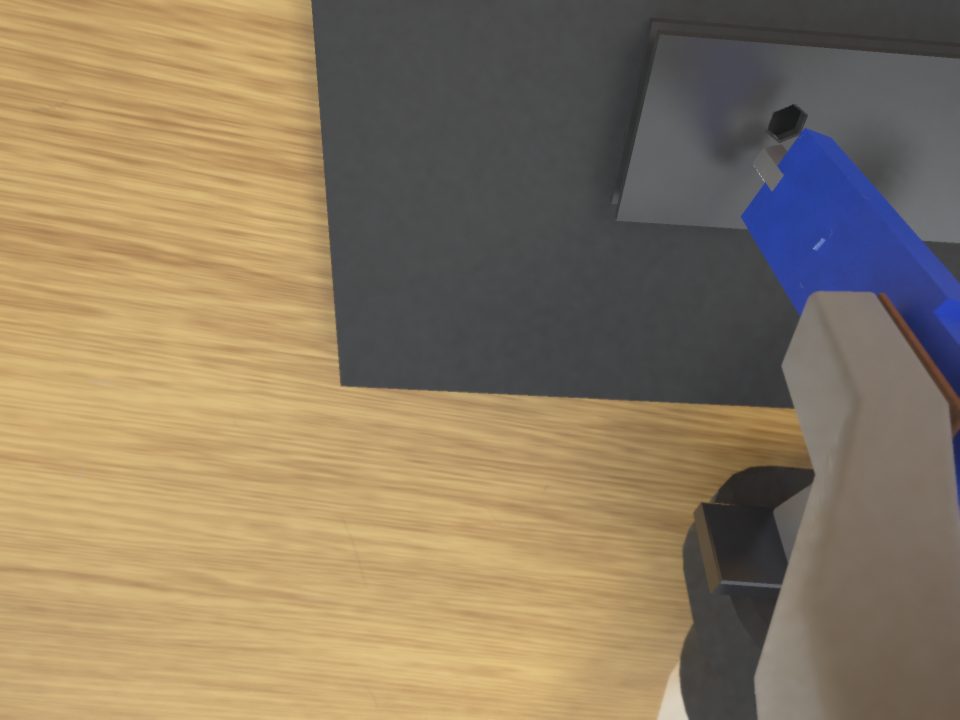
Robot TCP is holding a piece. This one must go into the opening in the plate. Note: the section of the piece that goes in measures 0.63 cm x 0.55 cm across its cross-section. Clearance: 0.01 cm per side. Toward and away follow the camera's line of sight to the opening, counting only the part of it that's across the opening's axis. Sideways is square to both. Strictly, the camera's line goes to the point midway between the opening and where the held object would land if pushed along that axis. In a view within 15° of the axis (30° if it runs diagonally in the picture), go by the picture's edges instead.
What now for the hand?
Tilt the piece's tail end 5° toward the viewer, pivoting on its tip. Roll it 16° anticlockwise, as seen from its tail end. Move the piece 5.4 mm to the right and 0.9 mm toward the viewer. Then push it straight in.
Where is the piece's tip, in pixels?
(770,159)
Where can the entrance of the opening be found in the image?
(786,123)
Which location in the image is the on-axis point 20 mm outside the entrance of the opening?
(828,178)
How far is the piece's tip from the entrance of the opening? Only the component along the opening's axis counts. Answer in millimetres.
4.8 mm
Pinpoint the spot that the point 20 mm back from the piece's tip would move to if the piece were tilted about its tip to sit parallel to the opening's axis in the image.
(810,219)
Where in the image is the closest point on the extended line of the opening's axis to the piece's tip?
(795,135)
